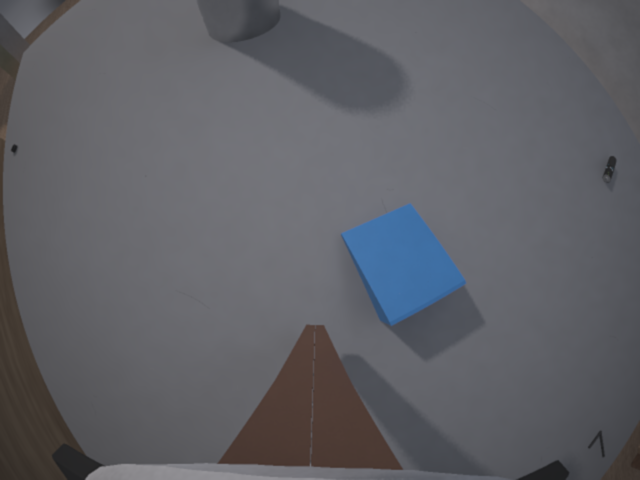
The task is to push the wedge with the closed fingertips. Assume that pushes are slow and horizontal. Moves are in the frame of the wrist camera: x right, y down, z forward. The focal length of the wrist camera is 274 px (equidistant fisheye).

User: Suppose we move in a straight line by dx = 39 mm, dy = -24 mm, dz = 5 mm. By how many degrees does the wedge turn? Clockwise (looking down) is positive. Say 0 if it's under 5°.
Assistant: 0

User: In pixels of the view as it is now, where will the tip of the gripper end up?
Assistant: (391, 282)

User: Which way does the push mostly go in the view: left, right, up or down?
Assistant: right
